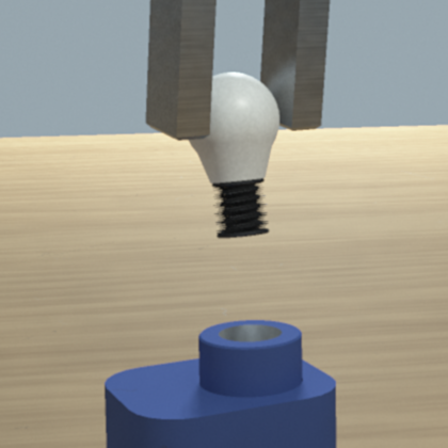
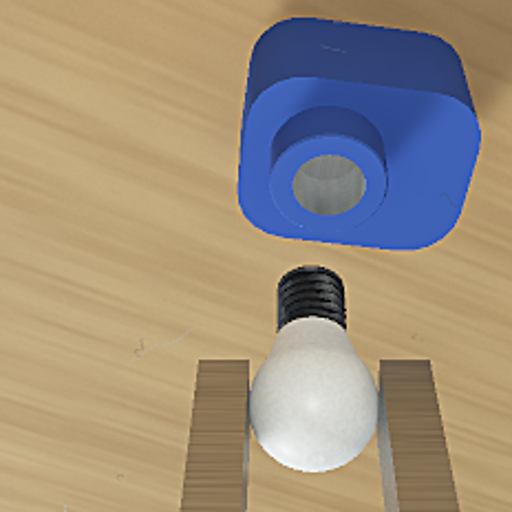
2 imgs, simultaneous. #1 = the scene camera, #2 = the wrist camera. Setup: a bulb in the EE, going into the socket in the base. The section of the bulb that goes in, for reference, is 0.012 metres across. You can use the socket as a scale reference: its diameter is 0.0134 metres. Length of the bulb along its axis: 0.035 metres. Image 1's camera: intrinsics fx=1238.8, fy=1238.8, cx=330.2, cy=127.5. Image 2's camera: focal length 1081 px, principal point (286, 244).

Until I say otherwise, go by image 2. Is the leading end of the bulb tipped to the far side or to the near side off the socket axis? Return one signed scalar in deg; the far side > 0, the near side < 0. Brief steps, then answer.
Leading end at (310, 286)
30 mm back along its center line: (314, 430)
If it were straight, that would be at (314, 411)
The difference has a component of 21.0 px to the far side
At about 4.54 px/mm, that's 21.0 / 4.54 = 4.6 mm
Its tail end leans asin(4.6 / 30) = 9° that way, so its leading end points to the near side
Answer: -9
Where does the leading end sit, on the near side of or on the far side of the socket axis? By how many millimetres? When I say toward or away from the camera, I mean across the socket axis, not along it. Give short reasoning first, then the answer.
Image 2: leading end at (310, 286), socket at (328, 185)
Image 1: leading end at (243, 235), socket at (250, 333)
Let g be the gap along the axis, d the offset away from image 2's camera, and s the offset to the right in image 2
s ≈ -4.1 mm
In image 2 it looks 17.4 mm out along the axis: 0.56 g + 0.83 d + 0.02 s = 17.4
In image 1 it looks 21.0 mm out along the axis: 0.96 g + 0.22 d - 0.15 s = 21.0
Solving: g = 19.4 mm, d = 8.0 mm
Answer: 8.0 mm to the far side
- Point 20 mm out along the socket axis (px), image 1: (248, 240)
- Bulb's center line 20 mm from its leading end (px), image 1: (234, 143)
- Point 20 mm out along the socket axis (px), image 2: (332, 251)
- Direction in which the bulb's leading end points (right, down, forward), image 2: [0.00, -0.72, 0.70]
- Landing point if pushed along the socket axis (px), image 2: (308, 222)
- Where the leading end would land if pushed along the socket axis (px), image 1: (244, 322)
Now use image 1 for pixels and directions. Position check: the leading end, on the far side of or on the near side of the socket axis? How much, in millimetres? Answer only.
9.0 mm to the far side
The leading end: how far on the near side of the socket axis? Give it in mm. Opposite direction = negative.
-9.0
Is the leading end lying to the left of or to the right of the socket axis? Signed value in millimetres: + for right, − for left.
-1.1
